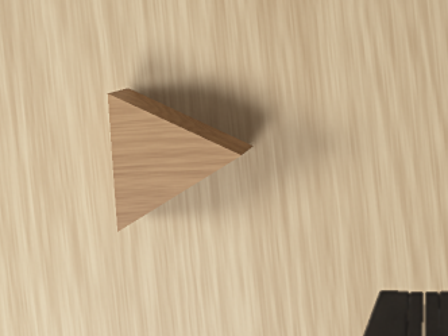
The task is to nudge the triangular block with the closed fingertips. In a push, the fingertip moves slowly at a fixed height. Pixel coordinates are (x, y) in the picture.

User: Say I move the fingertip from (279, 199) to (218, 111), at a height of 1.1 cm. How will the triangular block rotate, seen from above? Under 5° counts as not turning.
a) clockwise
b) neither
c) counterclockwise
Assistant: c
